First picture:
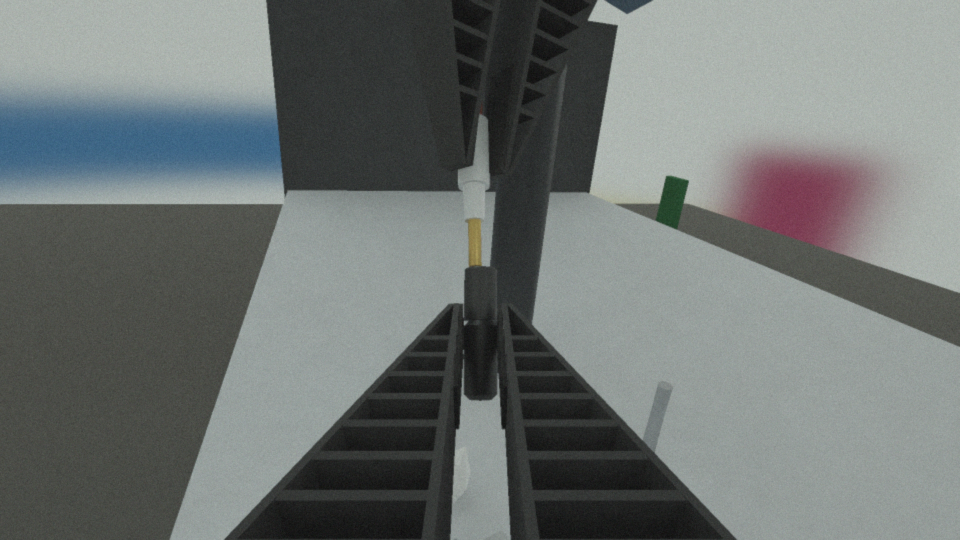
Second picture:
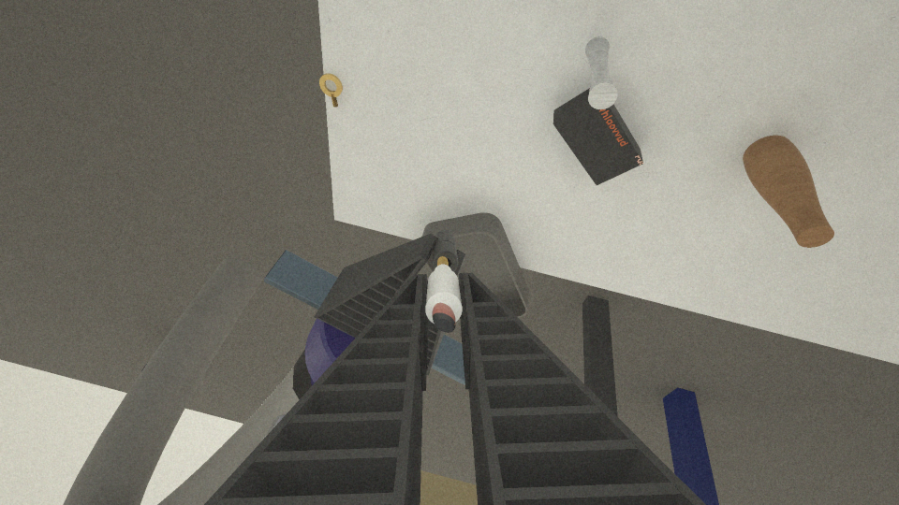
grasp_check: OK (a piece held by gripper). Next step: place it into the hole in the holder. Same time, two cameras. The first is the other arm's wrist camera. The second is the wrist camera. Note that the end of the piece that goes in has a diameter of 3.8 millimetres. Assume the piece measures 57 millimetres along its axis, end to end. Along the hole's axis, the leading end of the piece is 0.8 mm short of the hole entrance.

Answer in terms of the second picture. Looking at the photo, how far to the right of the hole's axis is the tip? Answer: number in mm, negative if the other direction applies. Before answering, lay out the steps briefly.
Tip at (442, 261), hole at (445, 263)
Gap along the axis ≈ 0.8 mm
Pushed straight in, it lands at (442, 260)
Its miss has a component of 2.9 px to the left
Scale that way ≈ 2.7 px/mm
Offset = 2.9 / 2.7 = 1.1 mm
=> -1.1
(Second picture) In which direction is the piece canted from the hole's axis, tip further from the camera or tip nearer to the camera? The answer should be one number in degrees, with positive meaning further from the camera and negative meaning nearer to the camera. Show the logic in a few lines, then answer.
If it were straight, the piece would be seen about 17° from end-on
It's seen about 16° from end-on
Its back end leans 17 - 16 = 1° nearer to the camera, so its tip points further from the camera
=> 1
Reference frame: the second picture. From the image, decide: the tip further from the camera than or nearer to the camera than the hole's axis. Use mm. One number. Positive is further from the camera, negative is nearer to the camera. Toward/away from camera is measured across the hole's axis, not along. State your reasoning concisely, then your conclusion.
The second picture: tip at (442, 261), hole at (445, 263)
The first picture: tip at (475, 266), hole at (480, 268)
Let g be the gap along the axis, d the offset away from the second picture's camera, and s the offset to the right in the second picture
s ≈ -1.1 mm
In the second picture it looks -0.9 mm out along the axis: 0.31 g + 0.95 d + 0.01 s = -0.9
In the first picture it looks 0.7 mm out along the axis: 0.98 g + 0.16 d - 0.11 s = 0.7
Solving: g = 0.8 mm, d = -1.2 mm
=> -1.2
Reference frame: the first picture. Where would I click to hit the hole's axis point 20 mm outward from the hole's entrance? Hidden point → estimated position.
(480, 203)
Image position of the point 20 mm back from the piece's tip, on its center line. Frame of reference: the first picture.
(474, 202)
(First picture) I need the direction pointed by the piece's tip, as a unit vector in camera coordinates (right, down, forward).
[0.02, 0.98, -0.21]
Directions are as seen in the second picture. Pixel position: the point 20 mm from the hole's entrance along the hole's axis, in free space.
(446, 282)
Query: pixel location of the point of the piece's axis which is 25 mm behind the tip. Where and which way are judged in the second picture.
(443, 282)
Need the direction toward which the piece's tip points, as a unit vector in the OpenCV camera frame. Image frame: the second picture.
[-0.02, -0.26, 0.97]
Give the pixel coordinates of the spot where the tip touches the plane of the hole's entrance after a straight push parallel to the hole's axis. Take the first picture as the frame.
(475, 269)
